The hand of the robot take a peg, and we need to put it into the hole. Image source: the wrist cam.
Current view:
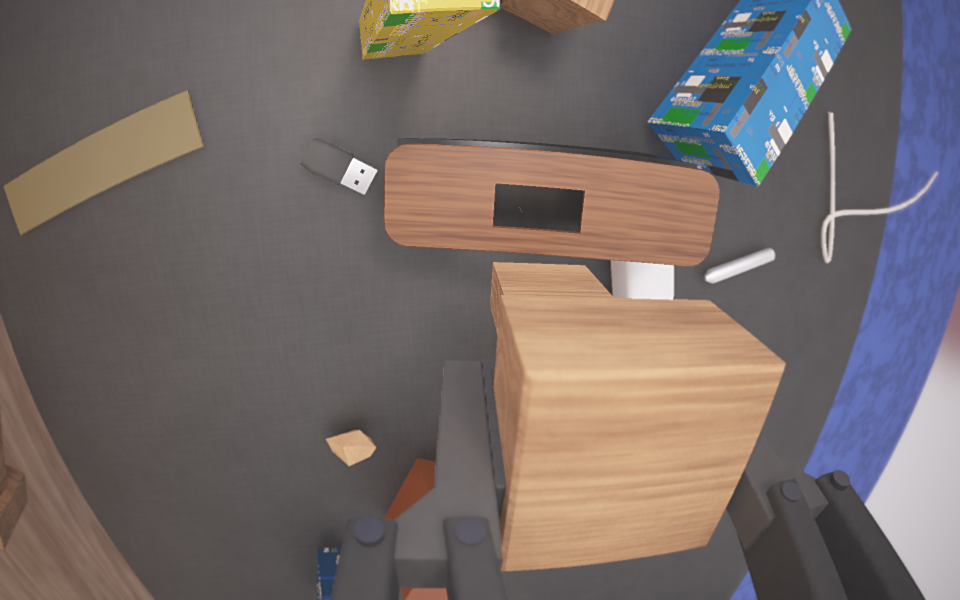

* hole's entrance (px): (538, 208)
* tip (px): (537, 284)
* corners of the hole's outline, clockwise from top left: (495, 183), (585, 190), (580, 233), (492, 227)
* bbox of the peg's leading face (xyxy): [490, 262, 585, 306]
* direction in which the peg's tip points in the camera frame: [-0.08, -0.38, 0.92]
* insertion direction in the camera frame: [0.04, -0.37, 0.93]

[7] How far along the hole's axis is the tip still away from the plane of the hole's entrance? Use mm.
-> Can't tell exactly when looking along the axis: roughly 11 to 30 mm. A side view would settle it.
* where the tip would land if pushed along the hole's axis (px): (533, 266)
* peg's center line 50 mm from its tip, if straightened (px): (553, 352)

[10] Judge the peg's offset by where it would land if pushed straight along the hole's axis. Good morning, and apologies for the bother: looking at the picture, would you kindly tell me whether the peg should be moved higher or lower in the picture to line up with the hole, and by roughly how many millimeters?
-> Higher, by 22.9 mm

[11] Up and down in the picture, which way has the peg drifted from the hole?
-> Down

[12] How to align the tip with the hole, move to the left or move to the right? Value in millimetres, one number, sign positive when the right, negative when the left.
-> 1.3

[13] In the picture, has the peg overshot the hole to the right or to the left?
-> It has overshot to the left.

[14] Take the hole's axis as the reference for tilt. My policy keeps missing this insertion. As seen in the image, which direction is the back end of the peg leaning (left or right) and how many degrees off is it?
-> Right, 6 degrees

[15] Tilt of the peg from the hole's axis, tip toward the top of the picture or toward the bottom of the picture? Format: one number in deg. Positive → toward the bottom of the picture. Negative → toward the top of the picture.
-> 0
